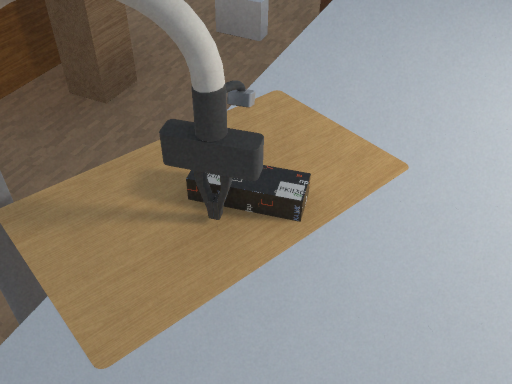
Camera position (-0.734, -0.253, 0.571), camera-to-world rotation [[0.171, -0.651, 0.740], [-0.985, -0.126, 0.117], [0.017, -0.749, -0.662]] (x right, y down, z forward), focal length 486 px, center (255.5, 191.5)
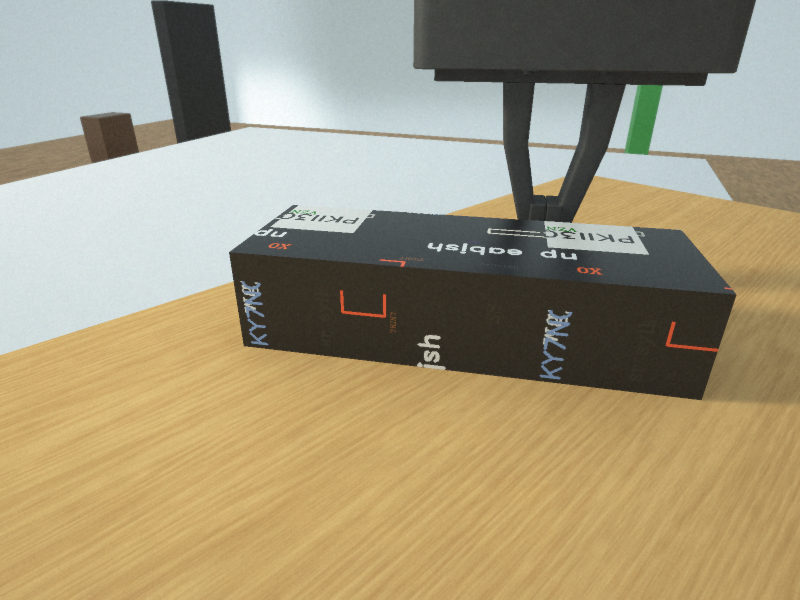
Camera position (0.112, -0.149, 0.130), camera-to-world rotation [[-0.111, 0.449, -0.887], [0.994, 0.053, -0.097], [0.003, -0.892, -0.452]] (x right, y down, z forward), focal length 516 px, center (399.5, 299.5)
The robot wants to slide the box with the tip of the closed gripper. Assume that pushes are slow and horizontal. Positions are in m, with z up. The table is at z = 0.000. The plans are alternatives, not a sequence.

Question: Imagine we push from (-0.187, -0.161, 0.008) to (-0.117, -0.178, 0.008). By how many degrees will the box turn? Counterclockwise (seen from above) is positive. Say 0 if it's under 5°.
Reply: 22

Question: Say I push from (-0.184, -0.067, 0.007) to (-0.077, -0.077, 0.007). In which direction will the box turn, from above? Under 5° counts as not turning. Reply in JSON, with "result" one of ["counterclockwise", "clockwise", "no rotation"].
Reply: {"result": "clockwise"}
